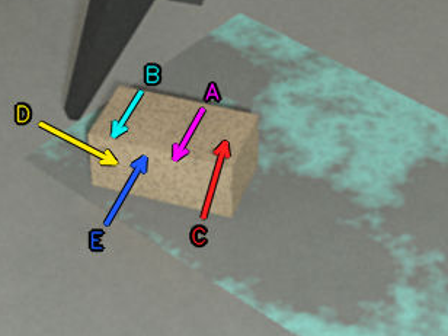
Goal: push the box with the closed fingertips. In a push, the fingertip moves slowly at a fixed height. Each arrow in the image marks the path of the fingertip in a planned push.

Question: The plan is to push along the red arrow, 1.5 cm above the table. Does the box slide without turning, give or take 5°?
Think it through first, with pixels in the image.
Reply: The push goes from (203, 217) to (225, 143).
In the image, it goes mostly up.
The center of mass is at (174, 150). Projected to the push's height, it's at (174, 156).
The push's line passes right of the center of mass.
Pushing up, right of the center of mass, turns it counterclockwise.
Answer: No.
